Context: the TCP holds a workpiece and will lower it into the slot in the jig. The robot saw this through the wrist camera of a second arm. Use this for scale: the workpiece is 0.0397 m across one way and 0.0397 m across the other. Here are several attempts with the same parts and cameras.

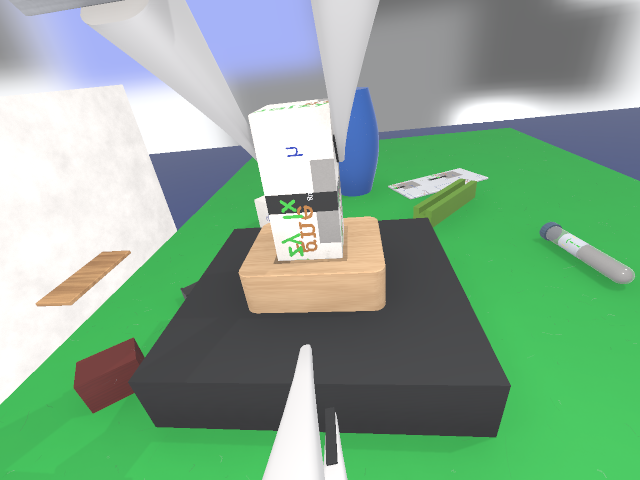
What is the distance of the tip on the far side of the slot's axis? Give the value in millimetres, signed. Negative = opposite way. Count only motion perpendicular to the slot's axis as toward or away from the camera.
0.0

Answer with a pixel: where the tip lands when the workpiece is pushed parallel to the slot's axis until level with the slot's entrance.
(313, 243)

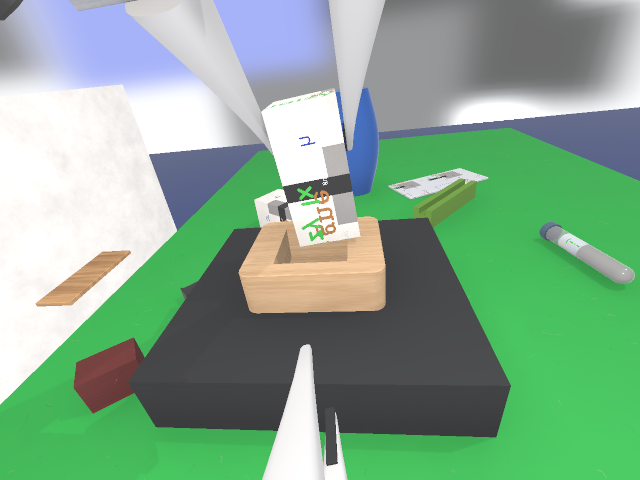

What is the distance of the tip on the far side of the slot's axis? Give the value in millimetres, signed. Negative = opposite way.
15.0

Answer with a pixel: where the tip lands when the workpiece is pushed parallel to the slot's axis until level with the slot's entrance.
(330, 230)

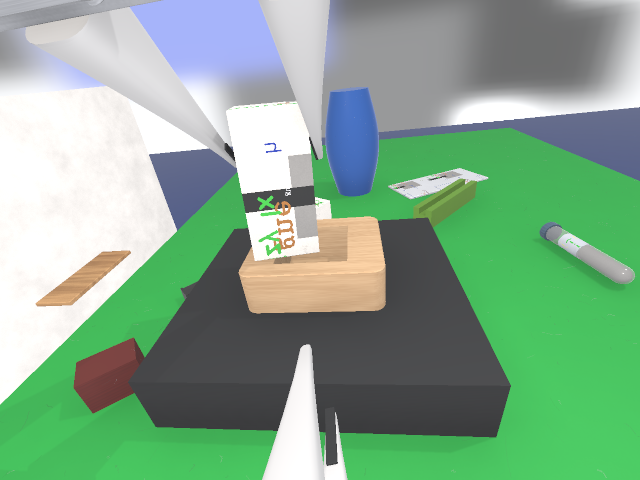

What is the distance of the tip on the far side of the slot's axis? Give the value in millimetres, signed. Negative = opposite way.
4.5

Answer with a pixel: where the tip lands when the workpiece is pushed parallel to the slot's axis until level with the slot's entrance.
(286, 244)

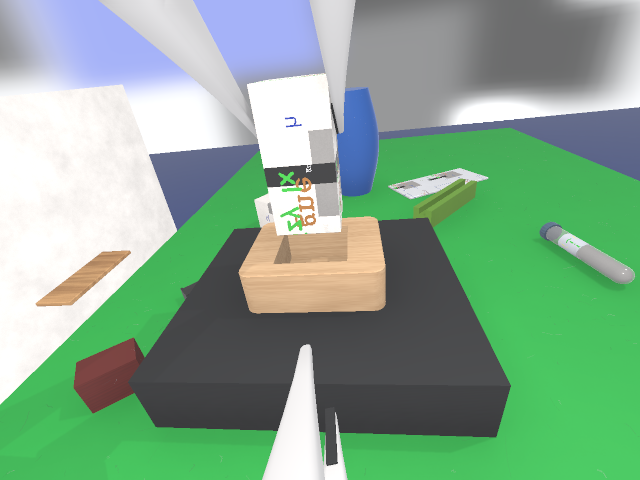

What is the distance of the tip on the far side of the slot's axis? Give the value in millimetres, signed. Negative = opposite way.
8.6

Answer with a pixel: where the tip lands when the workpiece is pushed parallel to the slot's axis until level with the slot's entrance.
(314, 236)
